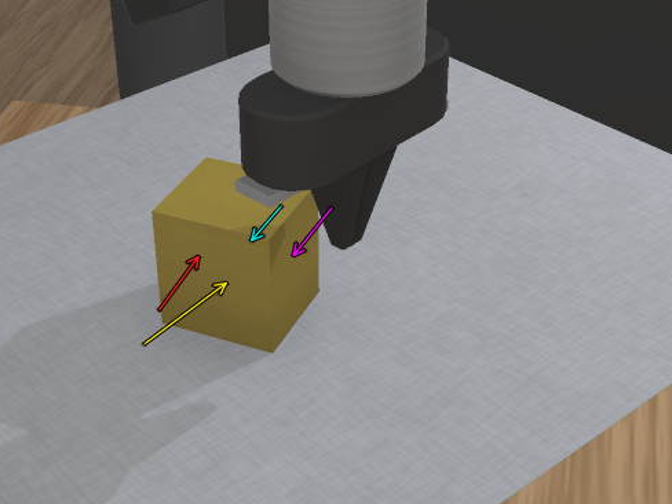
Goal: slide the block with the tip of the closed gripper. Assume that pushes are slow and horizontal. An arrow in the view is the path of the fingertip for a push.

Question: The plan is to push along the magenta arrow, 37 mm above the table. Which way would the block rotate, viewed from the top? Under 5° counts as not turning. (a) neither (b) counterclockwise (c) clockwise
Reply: c
